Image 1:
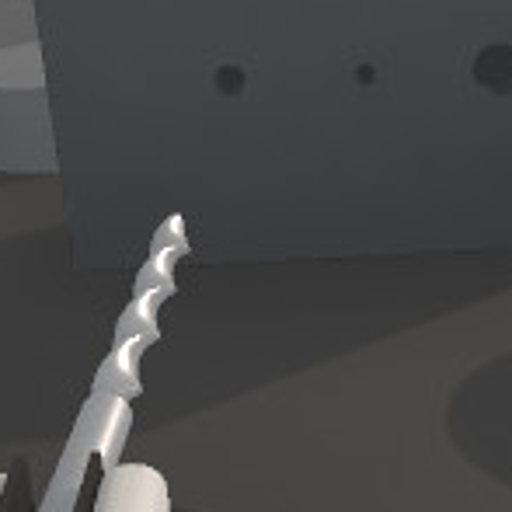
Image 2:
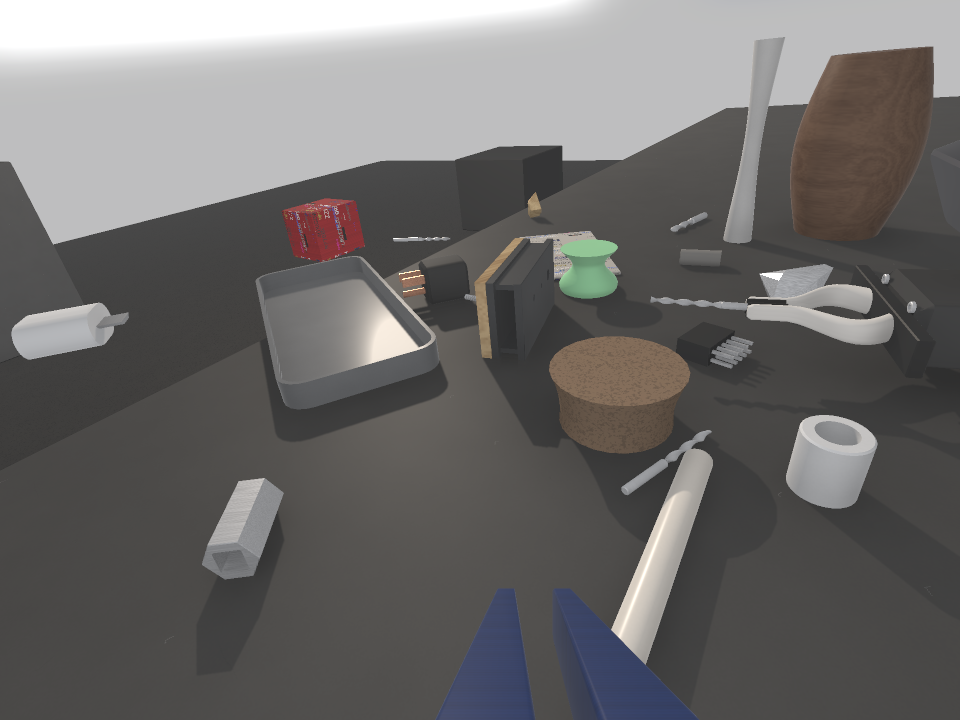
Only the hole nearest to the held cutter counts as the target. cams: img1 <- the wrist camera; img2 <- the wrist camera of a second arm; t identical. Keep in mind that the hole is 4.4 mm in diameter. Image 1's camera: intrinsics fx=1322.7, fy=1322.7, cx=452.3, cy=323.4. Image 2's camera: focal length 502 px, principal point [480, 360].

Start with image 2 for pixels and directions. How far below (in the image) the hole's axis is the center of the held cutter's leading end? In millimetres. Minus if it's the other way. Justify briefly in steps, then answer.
Leading end at [650, 299], hole at [534, 297]
Gap along the axis ≈ 65.0 mm
Pushed straight in, it lands at [533, 294]
Its miss has a component of 3.2 px toward the top of the picture
Scale that way ≈ 1.72 px/mm
Offset = 3.2 / 1.72 = 1.9 mm
Final answer: -1.9
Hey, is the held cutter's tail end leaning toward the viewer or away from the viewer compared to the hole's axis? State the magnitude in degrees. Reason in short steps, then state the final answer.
If it were straight, the held cutter would be seen about 89° from end-on
It's seen about 87° from end-on
Its tail end leans 89 - 87 = 2° toward the viewer, so its leading end points away from the viewer
Final answer: toward, 2°
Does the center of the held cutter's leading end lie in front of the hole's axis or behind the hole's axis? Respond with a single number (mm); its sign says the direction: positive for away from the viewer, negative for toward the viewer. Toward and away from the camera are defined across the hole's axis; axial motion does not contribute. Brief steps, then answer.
Image 2: leading end at [650, 299], hole at [534, 297]
Image 1: leading end at [176, 230], hole at [230, 80]
Let g be the gap along the axis, d the offset away from image 2's camera, and s the offset downward in image 2
s ≈ -1.9 mm
In image 2 it looks 62.8 mm out along the axis: 0.97 g + 0.23 d = 62.8
In image 1 it looks -1.8 mm across the axis (right is positive): 0.99 d - 0.1 s = -1.8
Solving: g = 65.2 mm, d = -2.0 mm
Final answer: -2.0
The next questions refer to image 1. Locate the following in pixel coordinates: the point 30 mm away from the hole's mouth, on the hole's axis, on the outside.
[215, 145]
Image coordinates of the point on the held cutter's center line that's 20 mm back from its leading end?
[141, 322]
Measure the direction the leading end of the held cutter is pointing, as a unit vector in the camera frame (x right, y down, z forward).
[-0.04, -0.44, 0.90]
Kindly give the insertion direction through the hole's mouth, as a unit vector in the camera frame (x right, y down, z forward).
[-0.09, -0.42, 0.90]
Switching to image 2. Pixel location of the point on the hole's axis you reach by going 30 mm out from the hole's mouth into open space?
[585, 300]
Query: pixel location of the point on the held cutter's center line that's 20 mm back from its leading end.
[690, 302]
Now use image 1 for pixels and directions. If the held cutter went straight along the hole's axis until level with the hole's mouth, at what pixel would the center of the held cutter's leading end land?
[220, 63]
